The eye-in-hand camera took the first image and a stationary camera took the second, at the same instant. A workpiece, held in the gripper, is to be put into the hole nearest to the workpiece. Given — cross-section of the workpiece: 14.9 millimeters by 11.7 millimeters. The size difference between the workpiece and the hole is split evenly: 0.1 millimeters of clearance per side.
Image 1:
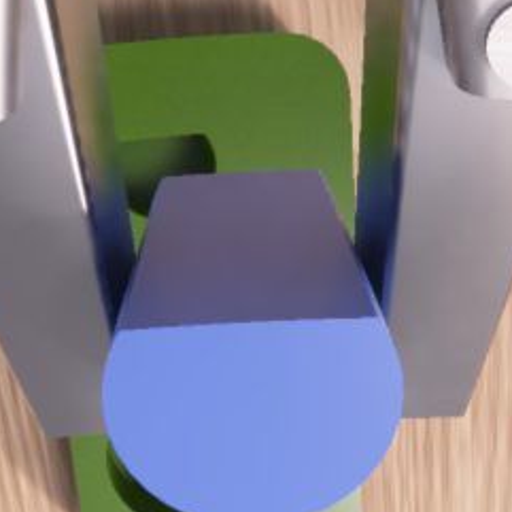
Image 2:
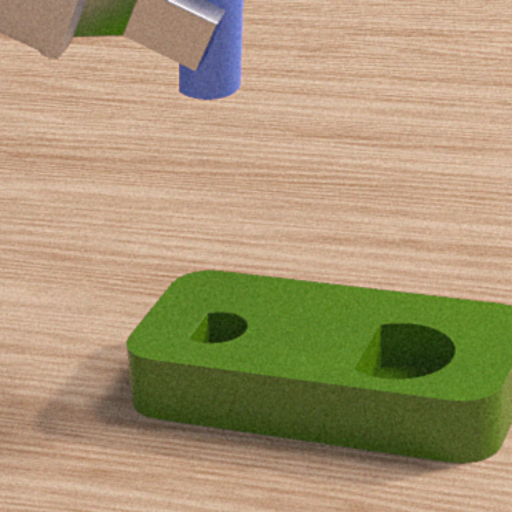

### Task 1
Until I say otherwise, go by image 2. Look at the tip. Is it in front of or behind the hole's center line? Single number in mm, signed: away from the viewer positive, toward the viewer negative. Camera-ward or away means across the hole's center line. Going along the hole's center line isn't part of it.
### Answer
3
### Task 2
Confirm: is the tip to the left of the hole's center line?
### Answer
no
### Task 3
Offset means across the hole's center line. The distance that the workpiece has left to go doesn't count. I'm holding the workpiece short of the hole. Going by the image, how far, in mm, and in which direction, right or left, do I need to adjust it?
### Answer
2 mm, left
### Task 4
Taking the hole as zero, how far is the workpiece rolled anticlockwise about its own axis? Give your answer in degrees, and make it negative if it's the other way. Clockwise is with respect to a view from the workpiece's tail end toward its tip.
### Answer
0
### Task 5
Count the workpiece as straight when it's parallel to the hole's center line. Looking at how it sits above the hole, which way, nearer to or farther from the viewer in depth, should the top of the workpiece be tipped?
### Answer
Away from the viewer
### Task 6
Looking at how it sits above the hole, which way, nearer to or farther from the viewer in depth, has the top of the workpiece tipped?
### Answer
Toward the viewer
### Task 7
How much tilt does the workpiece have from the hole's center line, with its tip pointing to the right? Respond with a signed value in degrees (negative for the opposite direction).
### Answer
-4
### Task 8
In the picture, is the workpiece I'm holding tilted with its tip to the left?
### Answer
Yes
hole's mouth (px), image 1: [161, 167]
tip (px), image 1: [243, 222]
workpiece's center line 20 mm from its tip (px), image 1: [248, 307]
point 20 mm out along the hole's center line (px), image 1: [169, 178]
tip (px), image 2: [207, 81]
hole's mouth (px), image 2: [215, 327]
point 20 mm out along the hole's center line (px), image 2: [209, 251]
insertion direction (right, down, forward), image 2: [0.07, 0.82, 0.56]
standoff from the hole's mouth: 60 mm
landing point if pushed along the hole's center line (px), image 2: [223, 319]
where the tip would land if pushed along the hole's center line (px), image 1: [188, 169]
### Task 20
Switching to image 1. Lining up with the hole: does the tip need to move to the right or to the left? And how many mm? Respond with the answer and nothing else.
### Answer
4 mm left
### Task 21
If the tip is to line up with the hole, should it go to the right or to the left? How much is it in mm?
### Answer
4 mm left
